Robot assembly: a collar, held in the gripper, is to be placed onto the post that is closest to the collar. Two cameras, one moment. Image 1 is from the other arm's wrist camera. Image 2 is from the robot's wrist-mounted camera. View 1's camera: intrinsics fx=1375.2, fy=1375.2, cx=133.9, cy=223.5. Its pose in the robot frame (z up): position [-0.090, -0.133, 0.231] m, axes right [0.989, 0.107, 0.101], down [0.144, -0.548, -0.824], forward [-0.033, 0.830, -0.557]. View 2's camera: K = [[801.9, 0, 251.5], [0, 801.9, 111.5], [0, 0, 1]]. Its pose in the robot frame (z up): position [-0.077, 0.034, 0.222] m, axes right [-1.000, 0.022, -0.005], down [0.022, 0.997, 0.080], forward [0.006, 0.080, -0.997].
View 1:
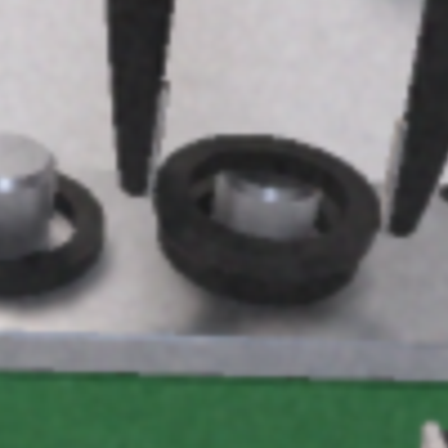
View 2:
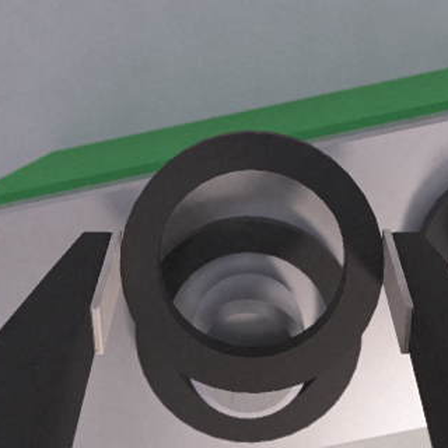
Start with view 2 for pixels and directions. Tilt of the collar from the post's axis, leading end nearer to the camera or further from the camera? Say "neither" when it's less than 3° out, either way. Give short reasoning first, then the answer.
Leading end at (252,256)
10 mm back along its center line: (252,275)
If it were straight, that would be at (251,275)
The difference has a component of 0.6 px nearer to the camera
At about 7.1 px/mm, that's 0.6 / 7.1 = 0.1 mm
Its tail end leans asin(0.1 / 10) = 1° that way, so its leading end points further from the camera
=> neither

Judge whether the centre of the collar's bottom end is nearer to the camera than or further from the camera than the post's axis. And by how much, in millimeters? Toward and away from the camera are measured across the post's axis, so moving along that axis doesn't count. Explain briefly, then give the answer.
View 2: leading end at (252,256), post at (247,363)
View 1: leading end at (264,213), post at (272,166)
Let g be the gap along the axis, d the offset away from view 2's camera, and s the offset to the right in view 2
s ≈ 0.3 mm
In view 2 it looks -15.3 mm out along the axis: 0.37 g + 0.93 d = -15.3
In view 1 it looks -8.2 mm out along the axis: 0.86 g + 0.51 d - 0.01 s = -8.2
Solving: g = 0.3 mm, d = -16.6 mm
=> Nearer, 16.6 mm
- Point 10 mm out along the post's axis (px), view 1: (281,118)
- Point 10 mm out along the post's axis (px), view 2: (247,391)
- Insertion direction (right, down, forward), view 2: [0.00, -0.08, 1.00]
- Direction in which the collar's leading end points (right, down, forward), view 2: [0.00, -0.07, 1.00]
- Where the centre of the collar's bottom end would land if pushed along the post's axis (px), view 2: (252,256)
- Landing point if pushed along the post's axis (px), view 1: (264,215)

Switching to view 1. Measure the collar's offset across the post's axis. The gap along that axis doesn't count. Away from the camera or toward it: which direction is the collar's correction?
Away from the camera.

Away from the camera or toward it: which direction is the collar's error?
Toward the camera.
